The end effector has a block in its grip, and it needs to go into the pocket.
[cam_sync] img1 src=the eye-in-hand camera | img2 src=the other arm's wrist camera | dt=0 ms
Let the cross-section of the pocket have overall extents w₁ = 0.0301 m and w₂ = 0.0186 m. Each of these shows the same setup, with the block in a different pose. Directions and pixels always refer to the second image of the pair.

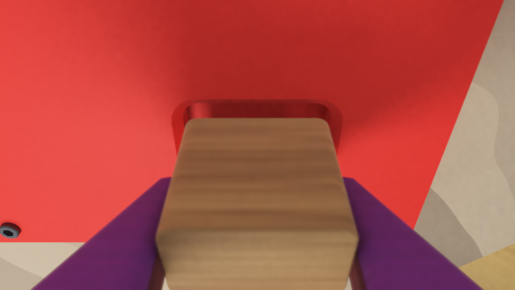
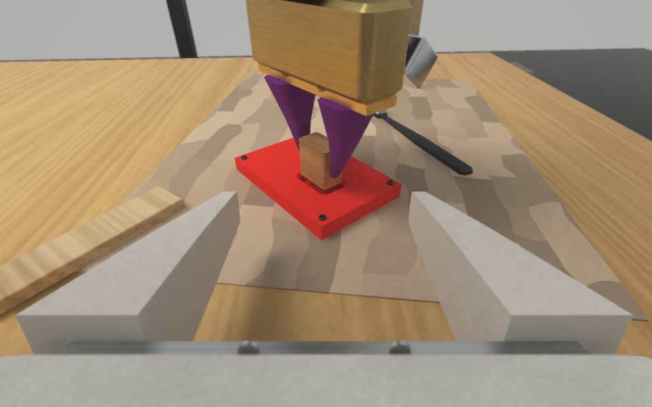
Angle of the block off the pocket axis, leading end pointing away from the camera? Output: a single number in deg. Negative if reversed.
0
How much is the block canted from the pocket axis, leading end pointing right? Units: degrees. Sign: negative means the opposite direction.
0
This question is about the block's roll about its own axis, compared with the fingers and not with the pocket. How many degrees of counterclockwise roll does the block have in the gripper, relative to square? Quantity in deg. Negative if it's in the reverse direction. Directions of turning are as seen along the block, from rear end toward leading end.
0
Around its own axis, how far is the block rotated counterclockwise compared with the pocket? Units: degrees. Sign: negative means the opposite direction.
0
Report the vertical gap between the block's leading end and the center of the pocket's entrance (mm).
1.6 mm

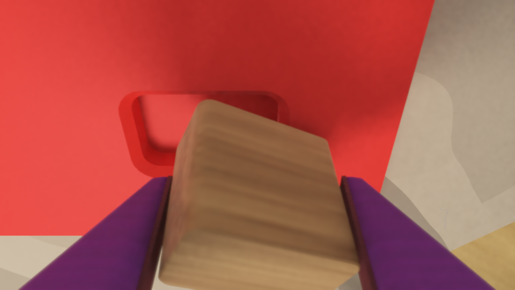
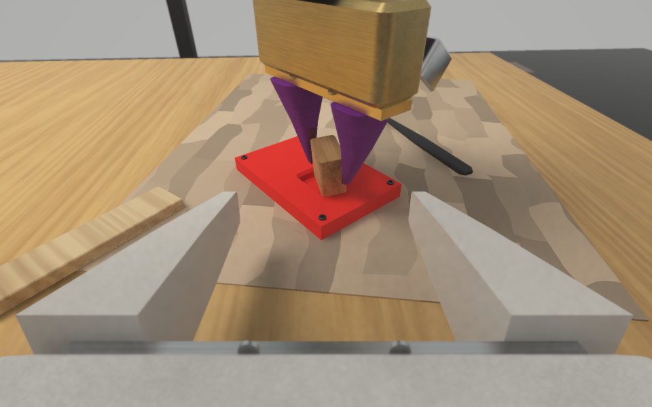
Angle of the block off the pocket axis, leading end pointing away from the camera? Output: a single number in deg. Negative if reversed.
+6
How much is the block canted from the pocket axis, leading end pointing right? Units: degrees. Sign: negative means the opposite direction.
+3
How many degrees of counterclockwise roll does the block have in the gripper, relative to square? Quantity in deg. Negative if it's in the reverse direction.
-26
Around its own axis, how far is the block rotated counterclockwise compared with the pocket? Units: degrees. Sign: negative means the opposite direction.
-26
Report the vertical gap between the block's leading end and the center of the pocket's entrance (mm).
2.9 mm

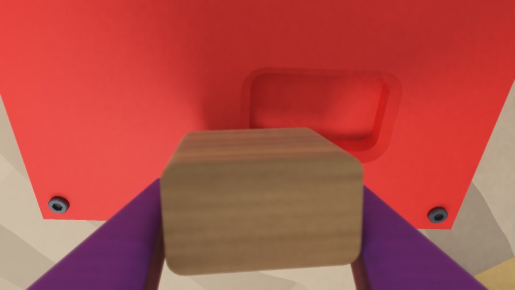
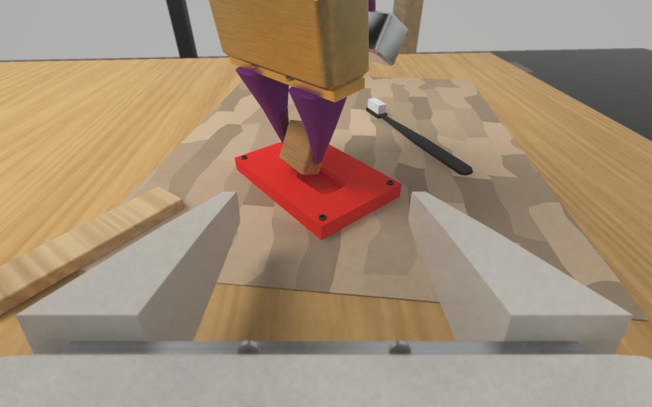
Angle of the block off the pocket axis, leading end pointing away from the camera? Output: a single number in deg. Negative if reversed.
-9
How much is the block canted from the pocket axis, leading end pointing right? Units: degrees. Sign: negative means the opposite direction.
-19
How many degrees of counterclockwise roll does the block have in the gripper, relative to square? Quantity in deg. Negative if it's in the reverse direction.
+1
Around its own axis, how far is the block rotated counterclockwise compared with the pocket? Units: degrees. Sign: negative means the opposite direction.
+2
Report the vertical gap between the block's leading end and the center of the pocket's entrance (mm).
8.1 mm
